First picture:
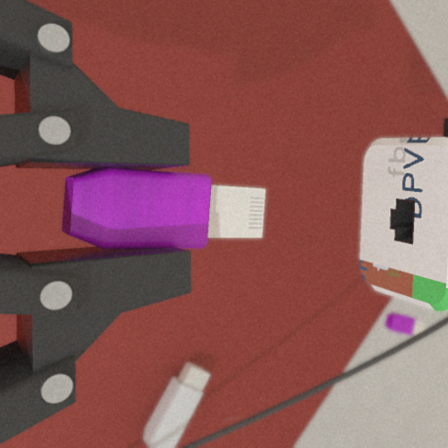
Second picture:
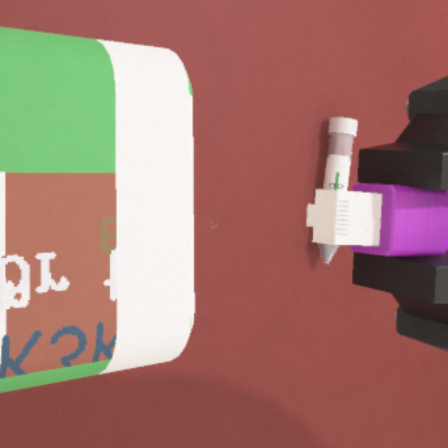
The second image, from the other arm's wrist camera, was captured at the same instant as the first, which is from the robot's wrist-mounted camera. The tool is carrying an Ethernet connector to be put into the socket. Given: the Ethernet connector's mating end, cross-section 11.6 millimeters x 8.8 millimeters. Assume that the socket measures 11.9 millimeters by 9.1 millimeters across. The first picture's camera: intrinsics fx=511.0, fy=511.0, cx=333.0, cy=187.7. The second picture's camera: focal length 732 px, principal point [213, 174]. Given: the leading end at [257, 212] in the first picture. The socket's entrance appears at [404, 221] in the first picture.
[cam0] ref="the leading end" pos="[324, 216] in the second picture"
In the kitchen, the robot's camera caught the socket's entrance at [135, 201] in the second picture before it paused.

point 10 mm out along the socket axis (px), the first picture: [379, 222]
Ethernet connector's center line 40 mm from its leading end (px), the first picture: [76, 205]
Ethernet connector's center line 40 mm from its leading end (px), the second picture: [435, 222]
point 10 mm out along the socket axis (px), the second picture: [182, 200]
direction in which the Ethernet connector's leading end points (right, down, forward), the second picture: [-0.79, -0.07, -0.62]
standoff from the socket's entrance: 48.8 mm
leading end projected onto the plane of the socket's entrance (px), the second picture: [130, 225]
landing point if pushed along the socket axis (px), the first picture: [401, 206]

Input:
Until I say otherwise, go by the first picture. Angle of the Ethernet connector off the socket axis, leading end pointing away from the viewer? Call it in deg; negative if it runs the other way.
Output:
0

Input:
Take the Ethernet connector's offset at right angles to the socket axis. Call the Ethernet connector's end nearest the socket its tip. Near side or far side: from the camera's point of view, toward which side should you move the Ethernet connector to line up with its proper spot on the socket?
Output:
Near side

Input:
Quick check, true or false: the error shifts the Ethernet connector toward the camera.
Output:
False

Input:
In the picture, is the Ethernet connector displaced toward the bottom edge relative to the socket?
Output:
No

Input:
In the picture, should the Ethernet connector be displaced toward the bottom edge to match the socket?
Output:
Yes

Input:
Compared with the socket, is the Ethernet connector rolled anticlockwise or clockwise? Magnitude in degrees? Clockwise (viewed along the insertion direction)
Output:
anticlockwise, 2°

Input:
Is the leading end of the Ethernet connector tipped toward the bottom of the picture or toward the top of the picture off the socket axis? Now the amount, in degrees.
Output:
down, 4°

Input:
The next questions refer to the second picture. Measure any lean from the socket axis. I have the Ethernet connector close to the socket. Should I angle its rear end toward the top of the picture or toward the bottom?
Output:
Top

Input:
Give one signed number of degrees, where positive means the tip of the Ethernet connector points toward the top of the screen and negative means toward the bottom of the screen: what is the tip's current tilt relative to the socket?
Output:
4
